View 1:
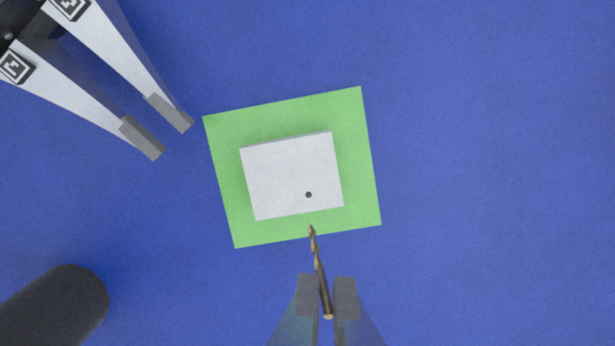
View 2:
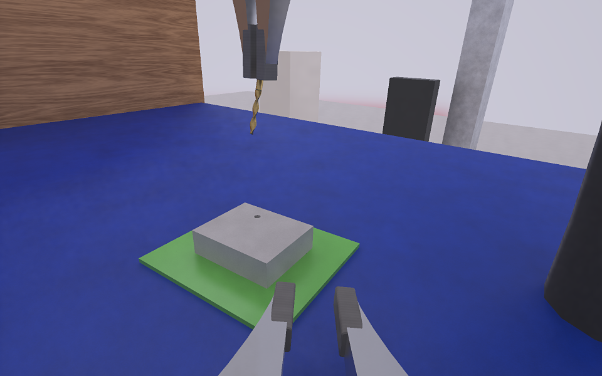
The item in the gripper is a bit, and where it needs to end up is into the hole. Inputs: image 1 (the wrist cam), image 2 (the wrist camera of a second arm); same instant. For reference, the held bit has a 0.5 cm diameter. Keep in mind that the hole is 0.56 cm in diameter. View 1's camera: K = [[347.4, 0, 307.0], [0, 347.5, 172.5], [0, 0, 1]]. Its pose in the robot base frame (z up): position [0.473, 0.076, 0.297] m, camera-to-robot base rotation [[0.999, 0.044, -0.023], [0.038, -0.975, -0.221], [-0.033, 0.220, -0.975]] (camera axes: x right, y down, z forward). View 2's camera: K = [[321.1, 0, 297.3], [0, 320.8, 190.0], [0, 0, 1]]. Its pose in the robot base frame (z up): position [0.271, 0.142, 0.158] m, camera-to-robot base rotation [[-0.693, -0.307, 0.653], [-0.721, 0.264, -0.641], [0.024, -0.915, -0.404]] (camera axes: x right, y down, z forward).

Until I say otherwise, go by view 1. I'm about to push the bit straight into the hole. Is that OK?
Not yet. Tilt the bit's rear end 10.9° to the left and 21.2° nearer to the camera, pivoting on its leading end. Shift the bit 3.7 mm to the left and 0.5 mm further from the camera. Then push it straight in.
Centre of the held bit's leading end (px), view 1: (311, 227)
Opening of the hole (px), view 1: (308, 194)
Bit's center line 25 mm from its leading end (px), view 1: (317, 258)
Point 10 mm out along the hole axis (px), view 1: (308, 198)
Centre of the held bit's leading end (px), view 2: (251, 134)
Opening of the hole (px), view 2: (257, 216)
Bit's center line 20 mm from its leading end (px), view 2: (255, 108)
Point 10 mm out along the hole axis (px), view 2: (257, 206)
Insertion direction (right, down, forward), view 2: [-0.02, 0.91, 0.40]
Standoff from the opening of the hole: 71.2 mm
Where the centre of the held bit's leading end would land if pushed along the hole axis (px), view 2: (254, 215)
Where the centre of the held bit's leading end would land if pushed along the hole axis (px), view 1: (313, 194)
